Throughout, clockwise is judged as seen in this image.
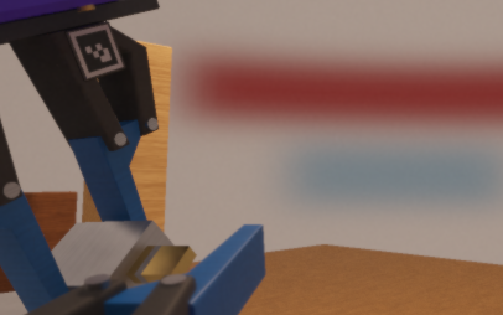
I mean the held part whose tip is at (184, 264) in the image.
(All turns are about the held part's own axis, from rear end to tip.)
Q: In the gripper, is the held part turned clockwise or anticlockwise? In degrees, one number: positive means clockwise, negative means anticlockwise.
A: -19
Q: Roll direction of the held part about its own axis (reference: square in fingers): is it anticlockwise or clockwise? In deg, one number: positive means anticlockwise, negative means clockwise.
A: 19
